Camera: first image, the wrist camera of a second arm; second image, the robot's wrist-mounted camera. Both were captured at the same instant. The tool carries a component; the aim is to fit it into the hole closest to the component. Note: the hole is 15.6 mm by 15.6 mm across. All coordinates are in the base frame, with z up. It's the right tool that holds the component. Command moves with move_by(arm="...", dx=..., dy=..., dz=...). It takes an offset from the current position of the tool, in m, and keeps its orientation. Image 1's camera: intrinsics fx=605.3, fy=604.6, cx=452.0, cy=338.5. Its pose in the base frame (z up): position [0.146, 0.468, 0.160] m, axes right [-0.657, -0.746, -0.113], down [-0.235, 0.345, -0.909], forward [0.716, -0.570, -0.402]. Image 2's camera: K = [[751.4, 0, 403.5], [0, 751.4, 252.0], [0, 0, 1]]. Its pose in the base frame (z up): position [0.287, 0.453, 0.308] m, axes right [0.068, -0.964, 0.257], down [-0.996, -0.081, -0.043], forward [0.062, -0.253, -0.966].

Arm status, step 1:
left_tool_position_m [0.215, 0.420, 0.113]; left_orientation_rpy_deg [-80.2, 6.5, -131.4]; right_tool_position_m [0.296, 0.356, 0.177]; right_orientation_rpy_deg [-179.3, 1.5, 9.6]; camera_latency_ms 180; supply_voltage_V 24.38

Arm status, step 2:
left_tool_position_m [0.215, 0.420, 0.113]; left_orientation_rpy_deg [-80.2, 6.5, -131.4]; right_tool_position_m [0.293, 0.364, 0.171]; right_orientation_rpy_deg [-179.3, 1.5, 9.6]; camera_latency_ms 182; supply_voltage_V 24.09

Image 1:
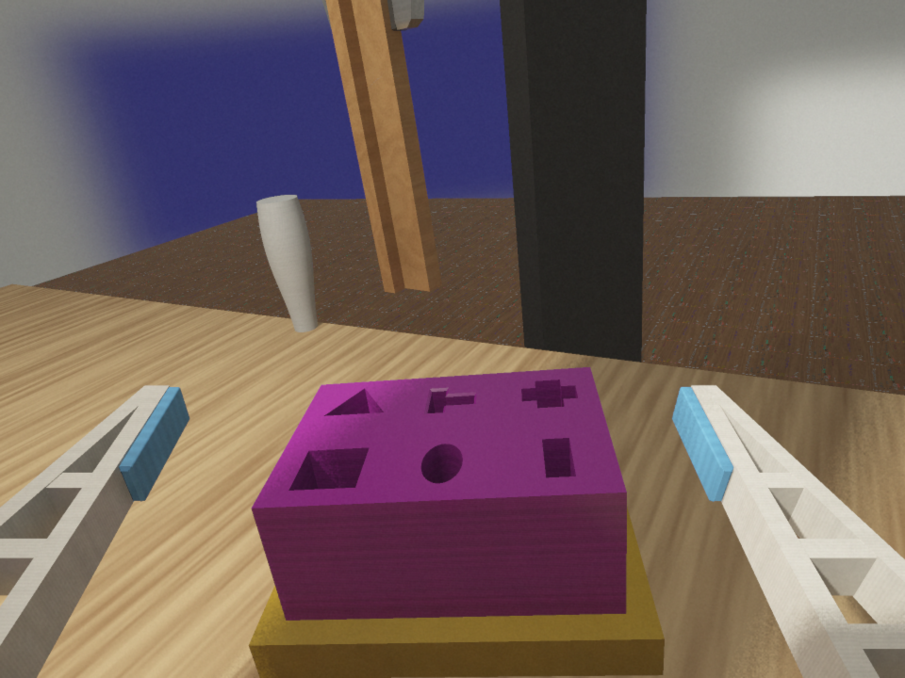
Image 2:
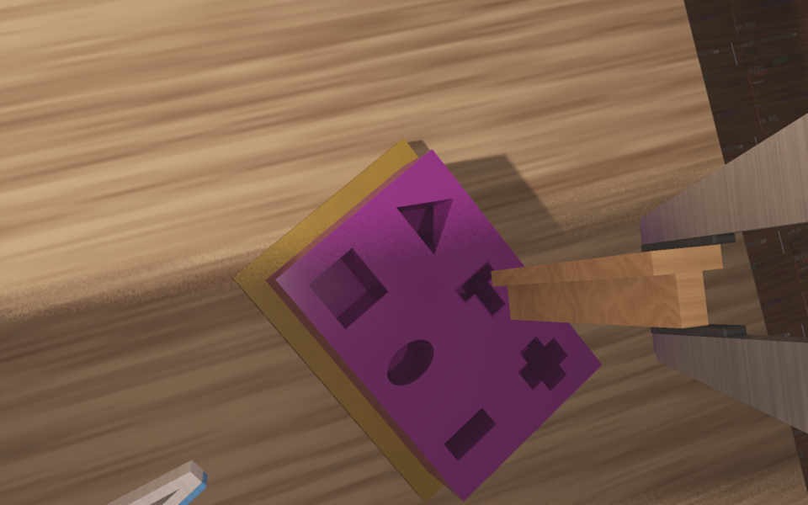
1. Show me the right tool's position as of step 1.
[0.296, 0.356, 0.177]
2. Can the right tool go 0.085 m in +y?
move_by(arm="right", dx=0.000, dy=0.085, dz=0.000)
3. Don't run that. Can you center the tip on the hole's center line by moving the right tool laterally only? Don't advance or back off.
move_by(arm="right", dx=0.000, dy=-0.007, dz=0.000)
